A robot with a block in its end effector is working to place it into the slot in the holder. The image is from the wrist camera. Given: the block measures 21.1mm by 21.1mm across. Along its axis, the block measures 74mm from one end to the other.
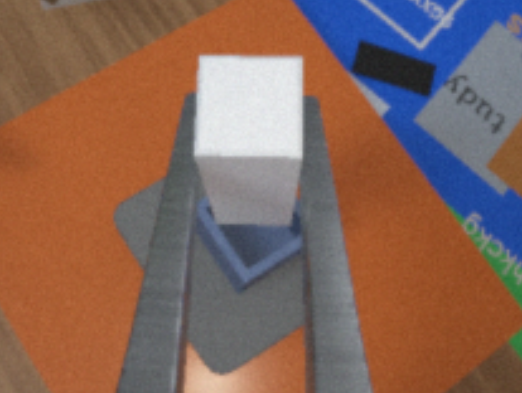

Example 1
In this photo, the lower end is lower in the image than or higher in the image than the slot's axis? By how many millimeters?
0 mm
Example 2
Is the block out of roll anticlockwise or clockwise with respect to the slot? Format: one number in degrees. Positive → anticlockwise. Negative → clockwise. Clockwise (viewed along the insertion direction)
-35.2
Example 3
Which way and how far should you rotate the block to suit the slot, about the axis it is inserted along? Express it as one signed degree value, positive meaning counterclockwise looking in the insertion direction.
+35.2°
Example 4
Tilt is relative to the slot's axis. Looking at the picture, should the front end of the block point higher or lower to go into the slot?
lower
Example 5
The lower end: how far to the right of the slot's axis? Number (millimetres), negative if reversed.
-5
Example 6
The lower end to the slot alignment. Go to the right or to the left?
Right
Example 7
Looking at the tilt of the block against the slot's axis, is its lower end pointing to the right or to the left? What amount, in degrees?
Right, 6.4°
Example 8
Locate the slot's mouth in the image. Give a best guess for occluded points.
[257, 219]
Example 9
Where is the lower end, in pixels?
[254, 189]
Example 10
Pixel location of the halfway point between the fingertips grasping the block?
[251, 108]
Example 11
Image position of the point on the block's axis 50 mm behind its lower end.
[251, 138]
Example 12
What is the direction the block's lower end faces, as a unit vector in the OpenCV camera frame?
[-0.01, 0.39, 0.92]
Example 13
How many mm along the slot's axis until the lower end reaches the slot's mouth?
Unclear when looking along the axis: roughly 16 to 43 mm. A look from the side would settle it.
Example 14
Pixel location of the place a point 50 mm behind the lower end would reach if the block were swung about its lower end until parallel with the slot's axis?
[276, 131]
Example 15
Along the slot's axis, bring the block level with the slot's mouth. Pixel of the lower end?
[243, 218]
